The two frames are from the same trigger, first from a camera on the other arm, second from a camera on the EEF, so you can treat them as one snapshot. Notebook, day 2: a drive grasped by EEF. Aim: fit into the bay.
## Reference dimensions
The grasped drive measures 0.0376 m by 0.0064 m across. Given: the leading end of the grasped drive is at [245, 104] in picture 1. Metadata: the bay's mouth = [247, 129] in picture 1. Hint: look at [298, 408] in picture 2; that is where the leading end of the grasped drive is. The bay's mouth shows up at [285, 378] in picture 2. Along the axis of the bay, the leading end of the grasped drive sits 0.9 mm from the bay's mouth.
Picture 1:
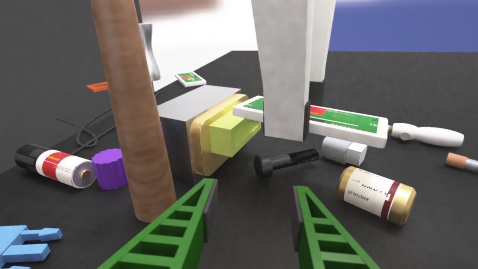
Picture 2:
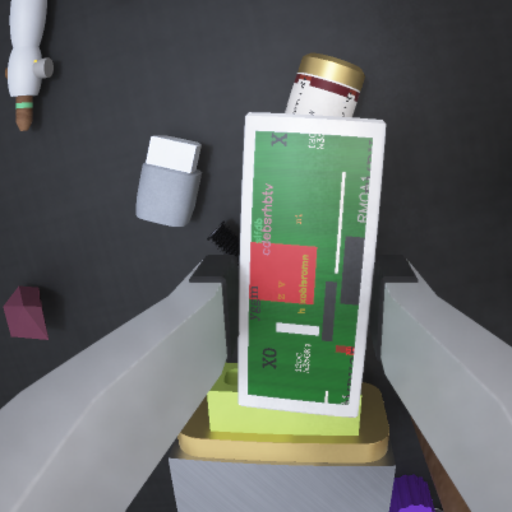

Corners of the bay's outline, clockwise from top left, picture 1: [234, 133], [259, 112], [258, 125], [234, 148]
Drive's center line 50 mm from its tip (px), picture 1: [316, 118]
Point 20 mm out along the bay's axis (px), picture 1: [272, 133]
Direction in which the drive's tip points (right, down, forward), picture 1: [-0.87, -0.22, 0.43]
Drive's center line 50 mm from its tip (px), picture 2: [307, 253]
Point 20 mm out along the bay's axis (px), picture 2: [285, 326]
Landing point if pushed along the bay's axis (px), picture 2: [298, 411]
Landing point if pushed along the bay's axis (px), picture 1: [244, 104]

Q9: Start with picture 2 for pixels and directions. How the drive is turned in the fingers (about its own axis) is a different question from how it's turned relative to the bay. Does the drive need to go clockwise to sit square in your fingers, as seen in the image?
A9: No

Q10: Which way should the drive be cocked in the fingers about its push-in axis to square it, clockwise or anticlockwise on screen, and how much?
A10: anticlockwise, 5°

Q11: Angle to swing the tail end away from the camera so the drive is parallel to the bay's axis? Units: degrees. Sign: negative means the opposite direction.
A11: -2

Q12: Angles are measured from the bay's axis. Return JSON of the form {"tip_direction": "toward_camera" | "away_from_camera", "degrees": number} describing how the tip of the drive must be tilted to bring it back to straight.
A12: {"tip_direction": "away_from_camera", "degrees": 2}

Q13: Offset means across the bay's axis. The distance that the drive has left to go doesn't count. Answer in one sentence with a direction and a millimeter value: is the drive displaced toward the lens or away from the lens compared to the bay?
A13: It is displaced 21 mm toward the lens.

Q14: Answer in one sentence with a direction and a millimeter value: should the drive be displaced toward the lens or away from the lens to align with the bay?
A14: It should be displaced 21 mm away from the lens.

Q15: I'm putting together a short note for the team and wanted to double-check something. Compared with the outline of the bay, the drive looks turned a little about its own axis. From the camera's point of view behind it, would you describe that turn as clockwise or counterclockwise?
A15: Clockwise

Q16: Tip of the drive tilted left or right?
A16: Left

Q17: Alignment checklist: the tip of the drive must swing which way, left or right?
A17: right

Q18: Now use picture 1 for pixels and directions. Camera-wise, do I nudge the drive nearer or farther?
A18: farther
